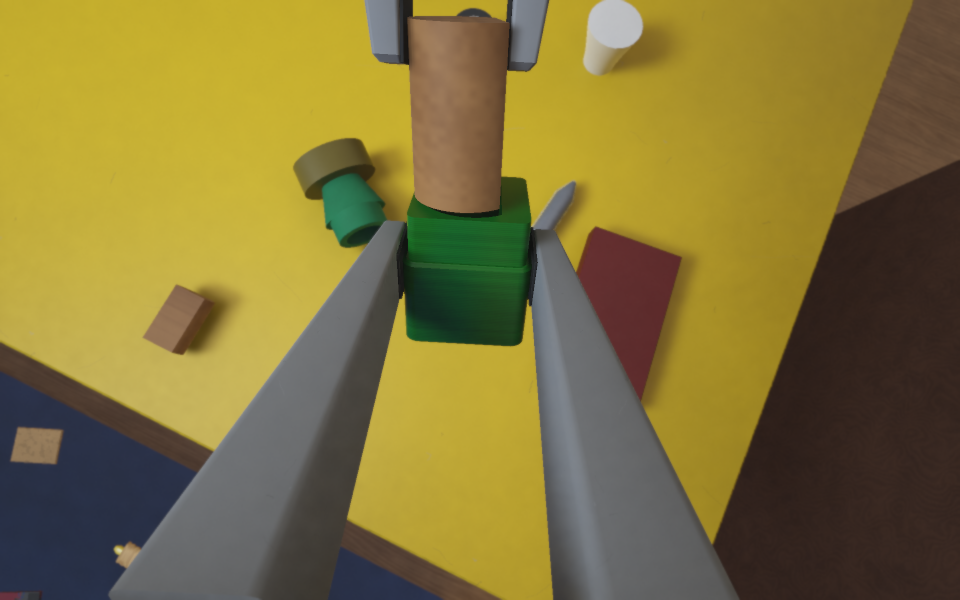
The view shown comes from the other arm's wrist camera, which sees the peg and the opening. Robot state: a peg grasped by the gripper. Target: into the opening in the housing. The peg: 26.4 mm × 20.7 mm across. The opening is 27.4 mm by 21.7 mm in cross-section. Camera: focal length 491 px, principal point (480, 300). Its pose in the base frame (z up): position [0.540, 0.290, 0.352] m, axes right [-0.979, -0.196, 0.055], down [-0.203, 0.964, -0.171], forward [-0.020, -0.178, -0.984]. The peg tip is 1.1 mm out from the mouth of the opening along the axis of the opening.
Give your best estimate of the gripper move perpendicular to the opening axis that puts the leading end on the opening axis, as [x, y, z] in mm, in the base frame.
[-1.4, -1.4, -1.1]
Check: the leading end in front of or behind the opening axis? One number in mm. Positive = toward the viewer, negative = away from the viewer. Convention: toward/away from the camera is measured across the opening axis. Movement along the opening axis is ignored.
2
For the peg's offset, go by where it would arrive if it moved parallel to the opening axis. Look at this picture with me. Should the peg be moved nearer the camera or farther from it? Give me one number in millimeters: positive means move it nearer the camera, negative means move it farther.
-2 mm
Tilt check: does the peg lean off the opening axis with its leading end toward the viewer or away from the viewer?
toward
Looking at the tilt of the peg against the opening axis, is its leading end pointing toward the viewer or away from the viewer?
toward
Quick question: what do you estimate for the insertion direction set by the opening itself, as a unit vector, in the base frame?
[-0.13, 0.70, -0.70]
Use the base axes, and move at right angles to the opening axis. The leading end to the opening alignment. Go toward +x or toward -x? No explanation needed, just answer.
-x
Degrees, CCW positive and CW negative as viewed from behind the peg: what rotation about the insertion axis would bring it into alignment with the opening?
-7°
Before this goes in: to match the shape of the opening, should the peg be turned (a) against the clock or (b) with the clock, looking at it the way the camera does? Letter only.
b
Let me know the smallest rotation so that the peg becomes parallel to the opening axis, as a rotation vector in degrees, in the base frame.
[-2, -1, -1]
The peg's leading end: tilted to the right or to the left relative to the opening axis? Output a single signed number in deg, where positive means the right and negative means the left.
1
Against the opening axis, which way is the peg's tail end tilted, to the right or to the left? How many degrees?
1 degree left
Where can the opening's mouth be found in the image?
(471, 195)
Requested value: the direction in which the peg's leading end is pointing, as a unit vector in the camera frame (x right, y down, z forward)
[-0.03, 0.85, 0.53]
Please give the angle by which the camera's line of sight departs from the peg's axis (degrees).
70
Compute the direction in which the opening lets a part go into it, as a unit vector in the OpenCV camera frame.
[-0.05, 0.82, 0.57]
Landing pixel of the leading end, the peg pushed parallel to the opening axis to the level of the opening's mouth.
(465, 197)
